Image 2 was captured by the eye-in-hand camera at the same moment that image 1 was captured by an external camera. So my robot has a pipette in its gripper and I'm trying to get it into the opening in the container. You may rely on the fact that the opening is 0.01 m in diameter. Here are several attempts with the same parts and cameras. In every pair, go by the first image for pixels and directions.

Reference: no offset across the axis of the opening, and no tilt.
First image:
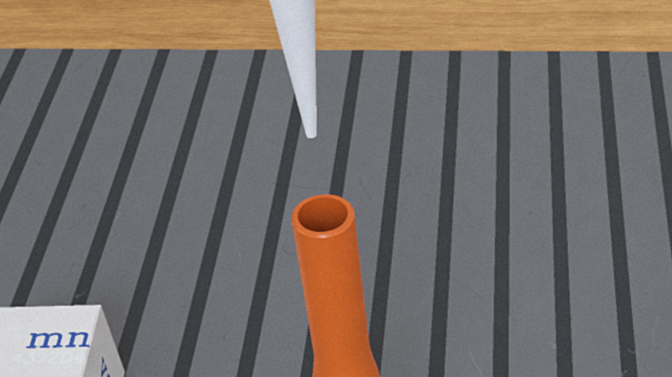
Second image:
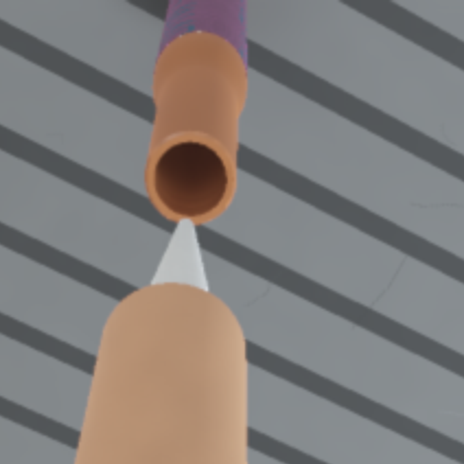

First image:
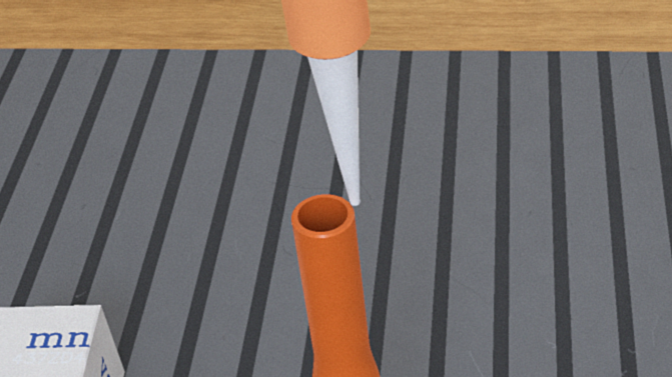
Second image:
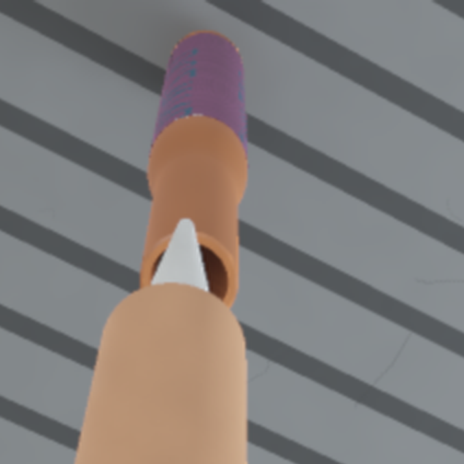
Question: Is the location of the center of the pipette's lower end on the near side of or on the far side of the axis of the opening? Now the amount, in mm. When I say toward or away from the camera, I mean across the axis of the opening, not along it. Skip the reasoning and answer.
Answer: Far side, 2 mm
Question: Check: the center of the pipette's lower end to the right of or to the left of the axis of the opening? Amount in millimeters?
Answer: Right, 7 mm
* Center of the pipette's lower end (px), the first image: (355, 202)
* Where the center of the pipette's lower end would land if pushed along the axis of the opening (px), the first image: (355, 203)
